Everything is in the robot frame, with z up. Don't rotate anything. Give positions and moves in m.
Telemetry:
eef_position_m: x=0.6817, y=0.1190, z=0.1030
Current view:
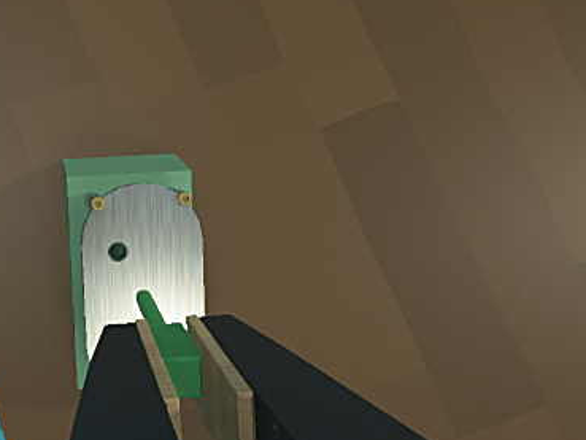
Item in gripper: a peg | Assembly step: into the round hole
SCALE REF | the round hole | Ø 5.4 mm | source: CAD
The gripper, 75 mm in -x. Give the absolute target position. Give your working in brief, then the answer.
Now at x=0.6817, y=0.1190, z=0.1030
Move by x=-0.0750, y=0.0000, z=0.0000
x: 0.6817 - 0.0750 = 0.6067
y: 0.1190 + 0.0000 = 0.1190
z: 0.1030 + 0.0000 = 0.1030
Answer: x=0.6067, y=0.1190, z=0.1030
